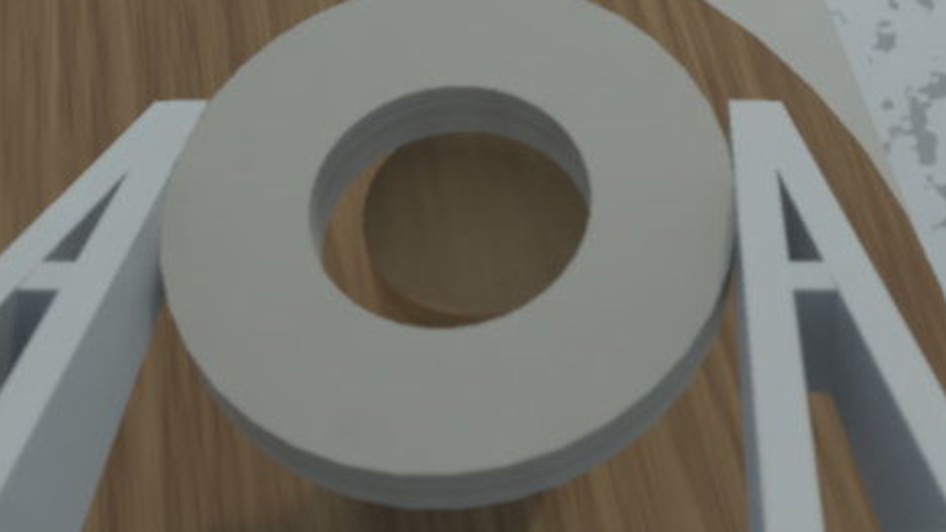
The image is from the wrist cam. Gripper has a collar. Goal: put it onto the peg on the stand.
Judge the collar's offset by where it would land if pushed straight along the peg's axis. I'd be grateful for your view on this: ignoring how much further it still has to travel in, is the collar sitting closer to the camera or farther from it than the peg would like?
closer

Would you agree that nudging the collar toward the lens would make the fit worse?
Yes

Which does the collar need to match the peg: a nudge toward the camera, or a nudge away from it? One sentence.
It needs a nudge away from the camera.

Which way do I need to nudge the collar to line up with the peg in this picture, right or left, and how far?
Right, 2 mm
